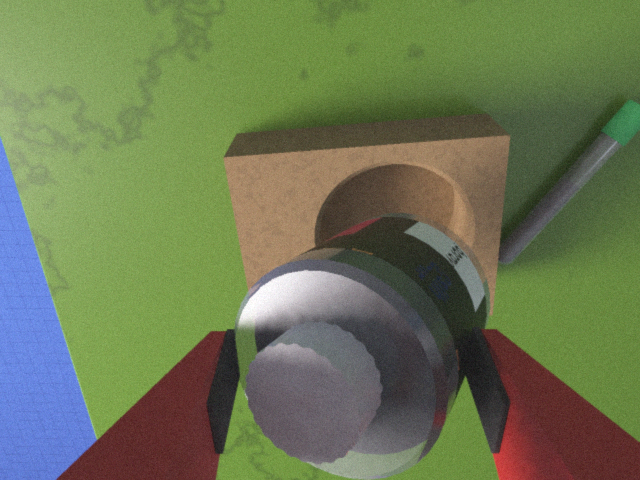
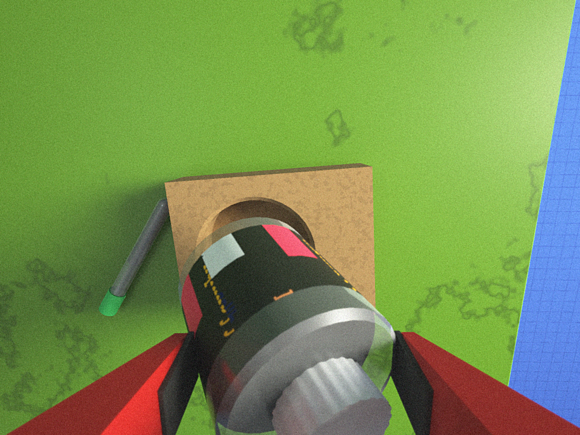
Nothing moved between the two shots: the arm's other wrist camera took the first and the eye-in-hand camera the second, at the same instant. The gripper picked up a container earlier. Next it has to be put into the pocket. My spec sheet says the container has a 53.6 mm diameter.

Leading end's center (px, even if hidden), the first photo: (404, 293)
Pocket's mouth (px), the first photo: (394, 236)
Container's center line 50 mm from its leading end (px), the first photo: (340, 361)
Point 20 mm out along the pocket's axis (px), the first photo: (400, 264)
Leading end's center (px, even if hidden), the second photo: (246, 276)
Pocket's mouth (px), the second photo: (255, 256)
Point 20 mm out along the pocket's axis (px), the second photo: (250, 271)
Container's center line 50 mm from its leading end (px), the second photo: (305, 374)
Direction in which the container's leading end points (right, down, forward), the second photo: [-0.42, -0.40, 0.81]
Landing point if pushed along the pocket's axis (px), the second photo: (255, 250)
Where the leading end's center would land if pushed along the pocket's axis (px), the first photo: (393, 243)

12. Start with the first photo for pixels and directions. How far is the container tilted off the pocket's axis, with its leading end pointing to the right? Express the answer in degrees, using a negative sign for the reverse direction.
21.4

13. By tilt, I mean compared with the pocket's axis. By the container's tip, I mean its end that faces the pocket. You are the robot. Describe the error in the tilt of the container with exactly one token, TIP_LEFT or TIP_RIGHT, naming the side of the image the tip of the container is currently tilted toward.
TIP_RIGHT

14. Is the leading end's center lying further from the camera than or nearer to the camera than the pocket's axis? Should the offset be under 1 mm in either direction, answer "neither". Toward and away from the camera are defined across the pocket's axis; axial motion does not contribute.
Further

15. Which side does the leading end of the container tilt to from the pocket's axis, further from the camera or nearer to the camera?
Further
